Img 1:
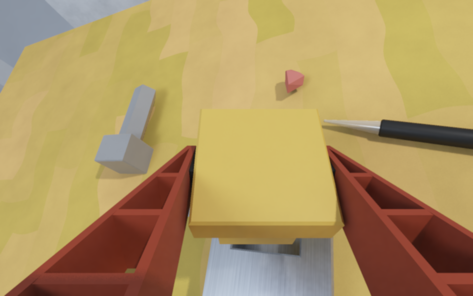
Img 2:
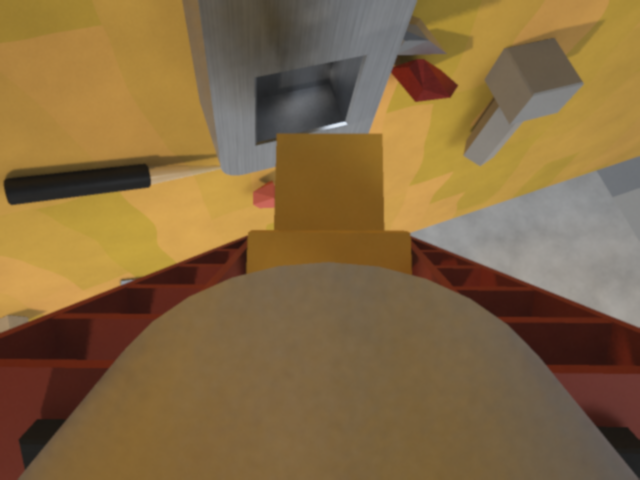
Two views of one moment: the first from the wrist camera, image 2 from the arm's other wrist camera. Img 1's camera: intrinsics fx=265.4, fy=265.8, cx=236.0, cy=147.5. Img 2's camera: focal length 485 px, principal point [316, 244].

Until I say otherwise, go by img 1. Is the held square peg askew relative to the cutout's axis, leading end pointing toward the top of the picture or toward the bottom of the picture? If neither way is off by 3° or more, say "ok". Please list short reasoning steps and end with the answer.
Leading end at [254, 209]
50 mm back along its center line: [261, 163]
If it were straight, that would be at [219, 179]
The difference has a component of 13.9 px toward the top of the picture
At about 2.3 px/mm, that's 13.9 / 2.3 = 6.0 mm
Its tail end leans asin(6.0 / 50) = 7° that way, so its leading end points toward the bottom of the picture
=> down

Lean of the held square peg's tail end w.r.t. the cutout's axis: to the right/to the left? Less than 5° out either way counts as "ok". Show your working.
Leading end at [254, 209]
50 mm back along its center line: [261, 163]
If it were straight, that would be at [219, 179]
The difference has a component of 40.2 px to the right
At about 2.36 px/mm, that's 40.2 / 2.36 = 17.0 mm
Its tail end leans asin(17.0 / 50) = 20° that way, so its leading end points to the left
=> right

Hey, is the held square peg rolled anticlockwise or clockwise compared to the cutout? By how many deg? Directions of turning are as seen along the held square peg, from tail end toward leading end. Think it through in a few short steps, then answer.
Across its leading end, its midline runs from [220, 209] to [288, 209]
Matched to the cutout, that would run from [221, 204] to [288, 214]
So it's rolled about 9° anticlockwise
=> anticlockwise, 9°
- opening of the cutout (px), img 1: [266, 216]
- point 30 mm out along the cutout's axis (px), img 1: [253, 204]
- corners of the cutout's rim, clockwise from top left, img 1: [239, 183], [301, 185], [299, 255], [231, 247]
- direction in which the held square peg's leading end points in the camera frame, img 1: [0.00, 0.56, 0.83]
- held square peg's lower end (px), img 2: [329, 154]
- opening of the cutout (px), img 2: [306, 103]
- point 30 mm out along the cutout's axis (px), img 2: [331, 164]
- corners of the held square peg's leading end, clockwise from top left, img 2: [276, 133], [382, 133], [372, 171], [285, 171]
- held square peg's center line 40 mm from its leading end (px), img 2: [328, 253]
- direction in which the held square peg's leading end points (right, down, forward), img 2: [0.01, -0.98, 0.21]
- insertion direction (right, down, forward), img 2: [-0.33, -0.89, 0.31]
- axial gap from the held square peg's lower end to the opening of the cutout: 26.4 mm
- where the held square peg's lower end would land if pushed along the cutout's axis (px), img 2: [307, 100]
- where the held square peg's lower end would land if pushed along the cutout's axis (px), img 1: [266, 219]

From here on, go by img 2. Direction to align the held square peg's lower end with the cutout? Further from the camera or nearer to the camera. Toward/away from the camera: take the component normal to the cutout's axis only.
further

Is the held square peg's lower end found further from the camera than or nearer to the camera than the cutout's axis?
nearer

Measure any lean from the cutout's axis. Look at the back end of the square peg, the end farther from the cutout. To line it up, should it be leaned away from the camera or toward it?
Toward it

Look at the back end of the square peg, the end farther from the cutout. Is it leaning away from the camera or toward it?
Away
